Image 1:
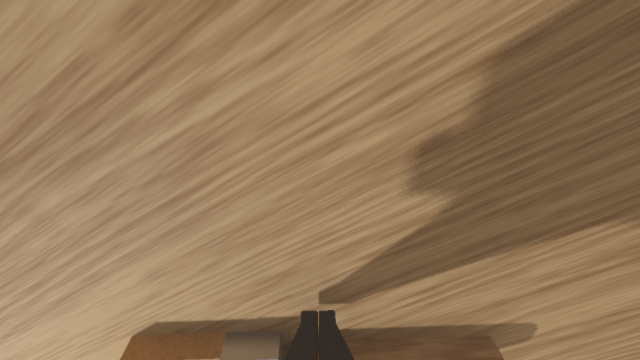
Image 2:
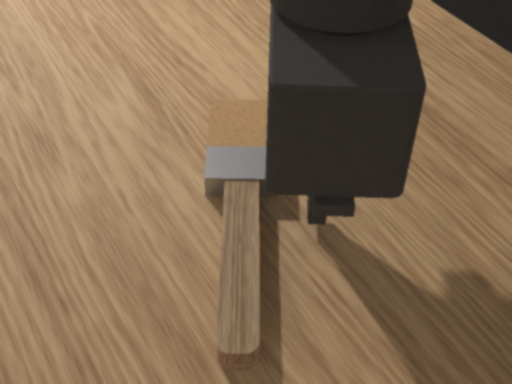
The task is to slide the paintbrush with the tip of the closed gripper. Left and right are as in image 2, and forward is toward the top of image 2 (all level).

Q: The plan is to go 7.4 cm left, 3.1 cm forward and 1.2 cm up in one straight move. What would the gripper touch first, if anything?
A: The paintbrush
